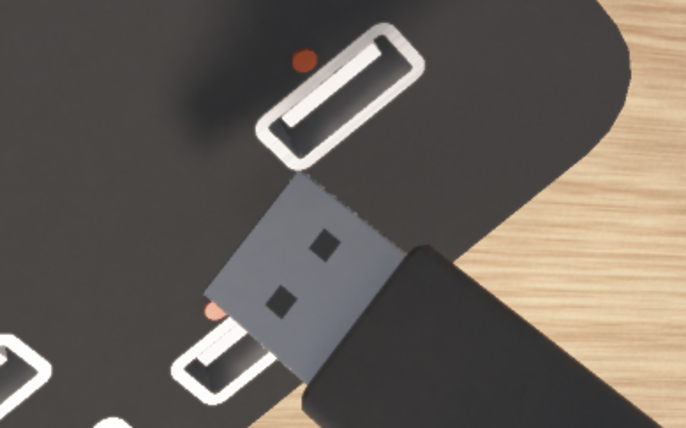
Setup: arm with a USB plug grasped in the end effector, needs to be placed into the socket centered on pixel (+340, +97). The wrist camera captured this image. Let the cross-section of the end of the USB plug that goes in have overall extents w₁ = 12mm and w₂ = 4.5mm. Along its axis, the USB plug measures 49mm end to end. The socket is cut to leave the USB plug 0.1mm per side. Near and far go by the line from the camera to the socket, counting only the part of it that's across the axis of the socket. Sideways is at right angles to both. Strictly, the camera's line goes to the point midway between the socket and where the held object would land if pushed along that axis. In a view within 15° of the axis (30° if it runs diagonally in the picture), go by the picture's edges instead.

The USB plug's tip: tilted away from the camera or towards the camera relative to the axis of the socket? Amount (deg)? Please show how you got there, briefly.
If it were straight, the USB plug would be seen about 39° from end-on
It's seen about 66° from end-on
Its back end leans 66 - 39 = 27° away from the camera, so its tip points towards the camera
=> 27° towards
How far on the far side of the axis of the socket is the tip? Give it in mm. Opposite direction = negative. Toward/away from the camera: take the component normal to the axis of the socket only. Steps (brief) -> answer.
Tip at x=259, y=235, socket at x=340, y=97
Gap along the axis ≈ 7.8 mm
Pushed straight in, it lands at x=236, y=179
Its miss has a component of 29.1 px away from the camera
Scale that way ≈ 9.92 px/mm
Offset = 29.1 / 9.92 = 2.9 mm
=> 2.9
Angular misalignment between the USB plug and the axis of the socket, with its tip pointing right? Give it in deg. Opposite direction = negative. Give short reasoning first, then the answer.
Tip at x=259, y=235
20 mm back along its center line: x=456, y=399
If it were straight, that would be at x=330, y=411
The difference has a component of 117.1 px right
At about 14.44 px/mm, that's 117.1 / 14.44 = 8.1 mm
Its back end leans asin(8.1 / 20) = 24° that way, so its tip points left
=> -24
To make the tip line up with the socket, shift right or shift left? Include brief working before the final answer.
Tip at x=259, y=235, socket at x=340, y=97
Gap along the axis ≈ 7.8 mm
Pushed straight in, it lands at x=236, y=179
Its miss has a component of 129.0 px left
Scale that way ≈ 12.25 px/mm
Offset = 129.0 / 12.25 = 10.5 mm
=> Right
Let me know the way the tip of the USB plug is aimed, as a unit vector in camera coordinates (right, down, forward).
[-0.73, -0.49, 0.48]
